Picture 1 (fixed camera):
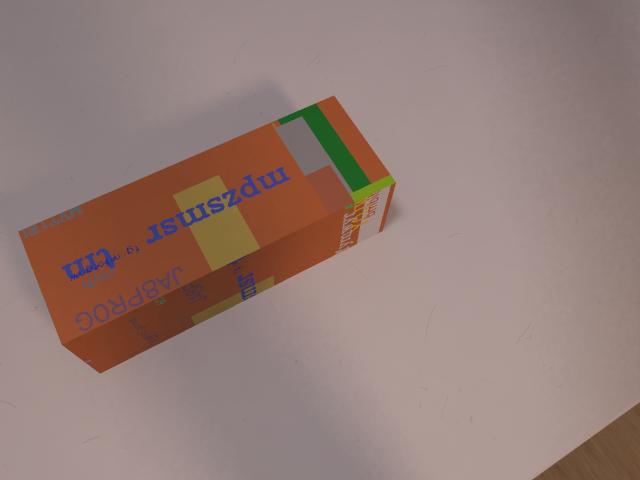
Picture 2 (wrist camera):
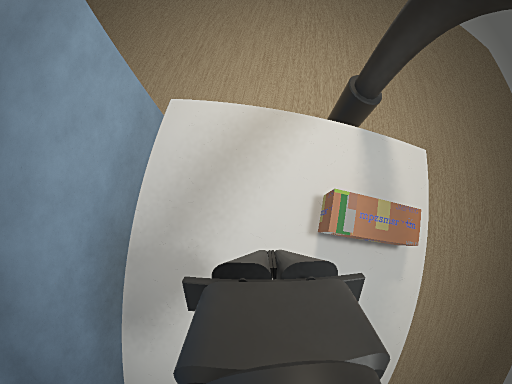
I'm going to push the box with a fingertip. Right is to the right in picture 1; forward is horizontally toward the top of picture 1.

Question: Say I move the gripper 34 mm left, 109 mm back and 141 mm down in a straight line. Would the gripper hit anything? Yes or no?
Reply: No
